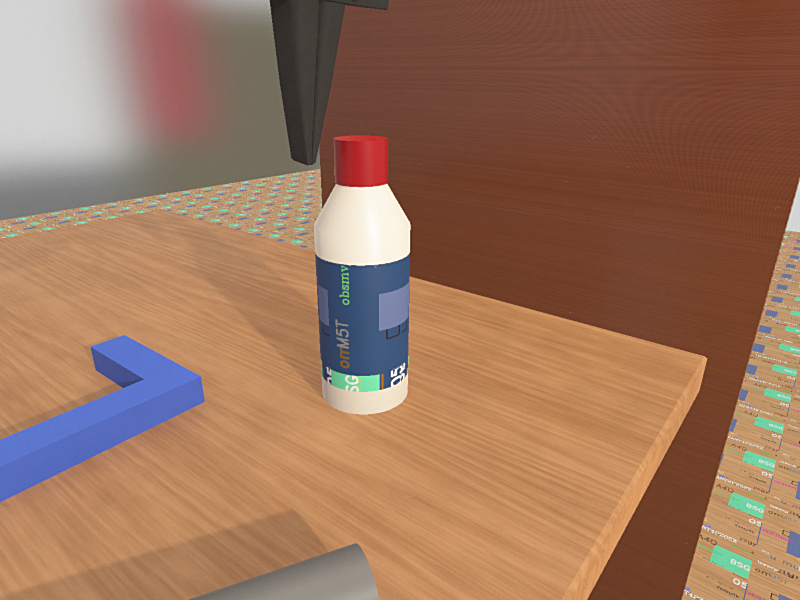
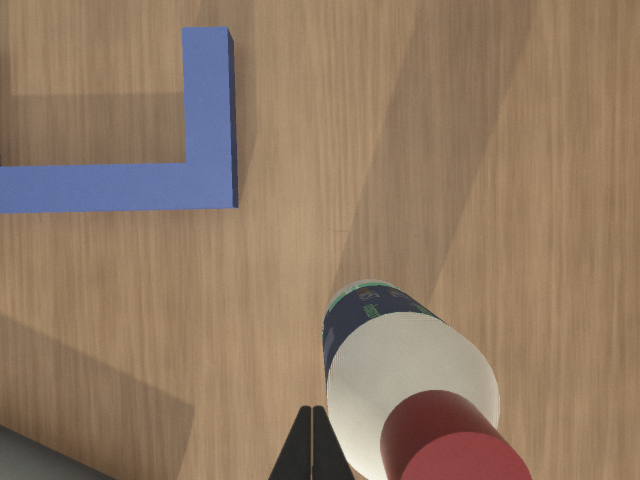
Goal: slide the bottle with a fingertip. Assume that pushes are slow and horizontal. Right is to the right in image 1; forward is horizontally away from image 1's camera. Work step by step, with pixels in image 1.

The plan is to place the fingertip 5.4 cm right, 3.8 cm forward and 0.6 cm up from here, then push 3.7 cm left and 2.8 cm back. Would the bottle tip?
Center of mass: (363, 294)
Path: (411, 142) to (338, 147)
The push is 14.6 cm up, and the edge of the base is 2.6 cm past the center of mass.
Tipping takes table friction over about 0.2, and most tables have more.
Answer: Yes.
